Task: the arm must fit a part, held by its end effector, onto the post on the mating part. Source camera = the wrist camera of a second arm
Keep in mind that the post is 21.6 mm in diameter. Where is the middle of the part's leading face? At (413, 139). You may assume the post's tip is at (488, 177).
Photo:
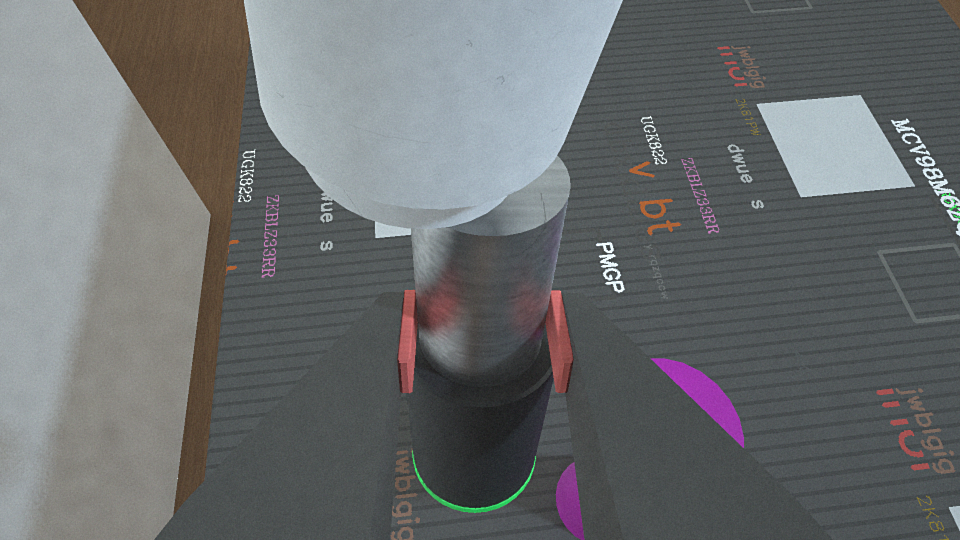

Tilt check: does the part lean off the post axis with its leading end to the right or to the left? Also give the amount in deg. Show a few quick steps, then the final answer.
Leading end at (413, 139)
10 mm back along its center line: (421, 74)
If it were straight, that would be at (409, 64)
The difference has a component of 13.2 px to the right
At about 9.26 px/mm, that's 13.2 / 9.26 = 1.4 mm
Its rear end leans asin(1.4 / 10) = 8° that way, so its leading end points to the left
Answer: 8° left
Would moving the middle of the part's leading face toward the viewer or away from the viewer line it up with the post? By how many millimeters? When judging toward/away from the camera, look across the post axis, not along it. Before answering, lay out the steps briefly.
Leading end at (413, 139), post at (488, 177)
Gap along the axis ≈ 7.2 mm
Pushed straight on, it lands at (416, 185)
Its miss has a component of 7.7 px toward the viewer
Scale that way ≈ 5.01 px/mm
Offset = 7.7 / 5.01 = 1.5 mm
Answer: 1.5 mm away
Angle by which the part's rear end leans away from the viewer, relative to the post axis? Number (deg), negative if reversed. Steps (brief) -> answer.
If it were straight, the part would be seen about 53° from end-on
It's seen about 44° from end-on
Its rear end leans 53 - 44 = 9° toward the viewer, so its leading end points away from the viewer
Answer: -9
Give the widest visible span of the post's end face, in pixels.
163
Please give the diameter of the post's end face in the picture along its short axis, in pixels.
106
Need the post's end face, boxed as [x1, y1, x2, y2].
[407, 129, 570, 235]
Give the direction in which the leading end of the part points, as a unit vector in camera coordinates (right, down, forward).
[-0.18, 0.53, 0.83]
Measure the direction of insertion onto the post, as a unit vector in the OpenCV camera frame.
[-0.03, 0.66, 0.75]
